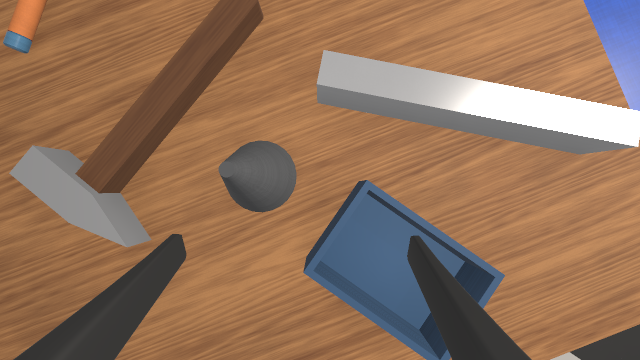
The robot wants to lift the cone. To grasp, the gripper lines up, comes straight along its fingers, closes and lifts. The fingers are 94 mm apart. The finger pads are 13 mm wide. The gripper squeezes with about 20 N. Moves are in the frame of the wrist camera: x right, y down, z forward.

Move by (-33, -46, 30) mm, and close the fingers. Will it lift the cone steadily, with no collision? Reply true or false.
false
